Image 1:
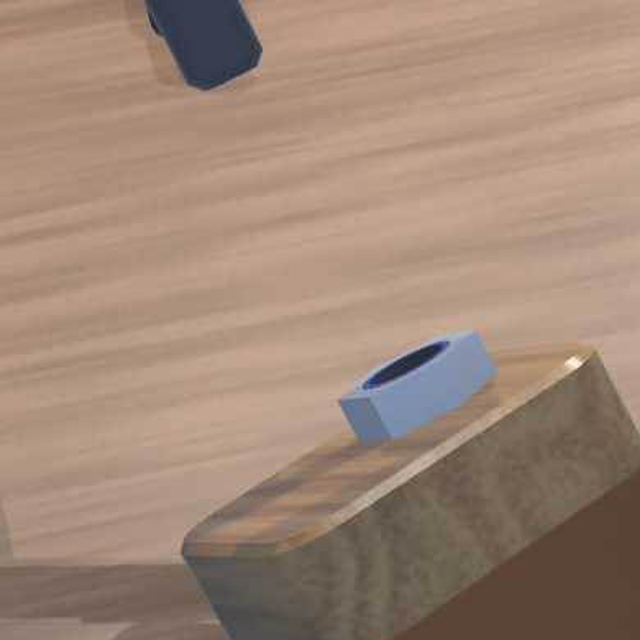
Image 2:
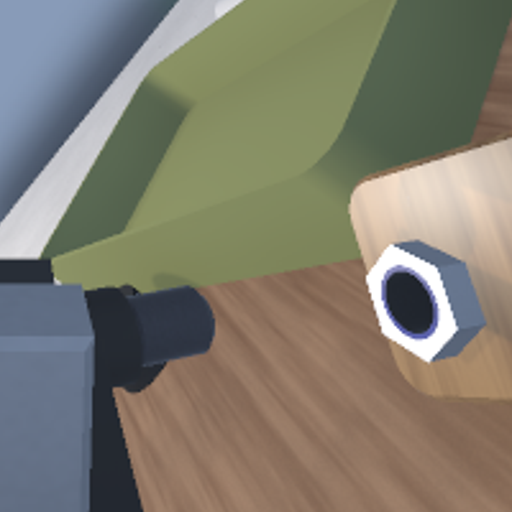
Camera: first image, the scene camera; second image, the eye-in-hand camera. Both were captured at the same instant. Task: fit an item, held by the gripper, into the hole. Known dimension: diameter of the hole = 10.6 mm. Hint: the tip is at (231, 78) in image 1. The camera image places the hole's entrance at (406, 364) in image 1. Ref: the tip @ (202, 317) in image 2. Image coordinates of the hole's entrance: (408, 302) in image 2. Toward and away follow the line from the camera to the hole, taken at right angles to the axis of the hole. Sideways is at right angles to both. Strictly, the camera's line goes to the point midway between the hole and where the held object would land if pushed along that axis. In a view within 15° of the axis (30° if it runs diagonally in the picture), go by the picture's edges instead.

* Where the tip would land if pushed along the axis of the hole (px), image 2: (419, 277)
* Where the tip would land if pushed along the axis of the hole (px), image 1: (393, 379)
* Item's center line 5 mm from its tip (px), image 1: (212, 41)
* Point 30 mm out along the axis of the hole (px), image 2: (262, 330)
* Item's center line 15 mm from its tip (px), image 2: (114, 335)
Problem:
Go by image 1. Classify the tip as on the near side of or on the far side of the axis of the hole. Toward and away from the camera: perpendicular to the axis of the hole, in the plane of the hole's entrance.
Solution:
Near side
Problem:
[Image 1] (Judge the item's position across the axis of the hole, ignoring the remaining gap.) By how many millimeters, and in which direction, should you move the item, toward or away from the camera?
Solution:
5 mm away from the camera
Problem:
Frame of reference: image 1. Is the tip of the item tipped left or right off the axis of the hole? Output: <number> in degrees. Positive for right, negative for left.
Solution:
-2
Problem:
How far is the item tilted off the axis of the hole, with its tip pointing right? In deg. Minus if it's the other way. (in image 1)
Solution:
-2
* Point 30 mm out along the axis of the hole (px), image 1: (294, 156)
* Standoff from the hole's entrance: 42 mm
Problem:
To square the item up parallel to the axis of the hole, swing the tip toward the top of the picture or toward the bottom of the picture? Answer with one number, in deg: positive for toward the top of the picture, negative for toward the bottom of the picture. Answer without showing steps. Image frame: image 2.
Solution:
-1
